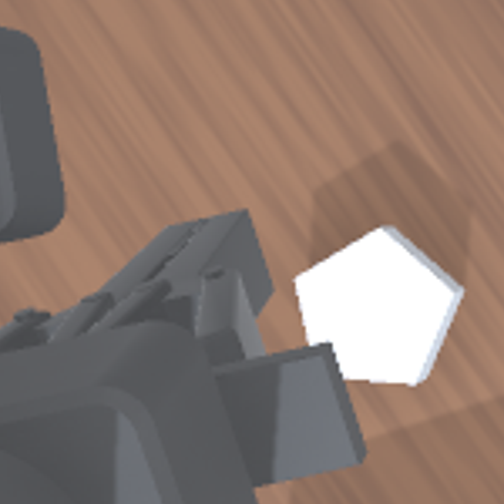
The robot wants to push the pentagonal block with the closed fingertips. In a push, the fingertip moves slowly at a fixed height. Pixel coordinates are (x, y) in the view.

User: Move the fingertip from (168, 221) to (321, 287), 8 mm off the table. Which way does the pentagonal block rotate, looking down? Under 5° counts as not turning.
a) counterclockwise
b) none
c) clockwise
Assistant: b
